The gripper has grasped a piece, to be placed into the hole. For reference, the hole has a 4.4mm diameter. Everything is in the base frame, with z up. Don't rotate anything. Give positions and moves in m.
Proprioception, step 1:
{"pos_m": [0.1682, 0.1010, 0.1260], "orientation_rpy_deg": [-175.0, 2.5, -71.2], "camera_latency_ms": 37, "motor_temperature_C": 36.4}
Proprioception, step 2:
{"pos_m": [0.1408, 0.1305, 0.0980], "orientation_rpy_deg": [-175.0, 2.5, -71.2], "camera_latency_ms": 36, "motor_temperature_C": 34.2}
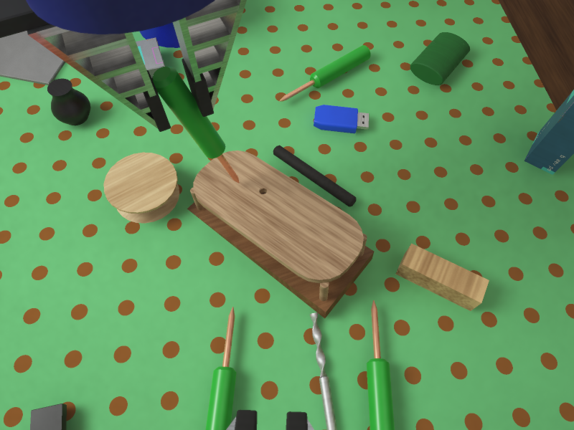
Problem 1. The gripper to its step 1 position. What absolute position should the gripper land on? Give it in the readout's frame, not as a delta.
[0.1682, 0.1010, 0.1260]
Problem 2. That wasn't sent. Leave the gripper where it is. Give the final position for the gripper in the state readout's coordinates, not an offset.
[0.1408, 0.1305, 0.0980]
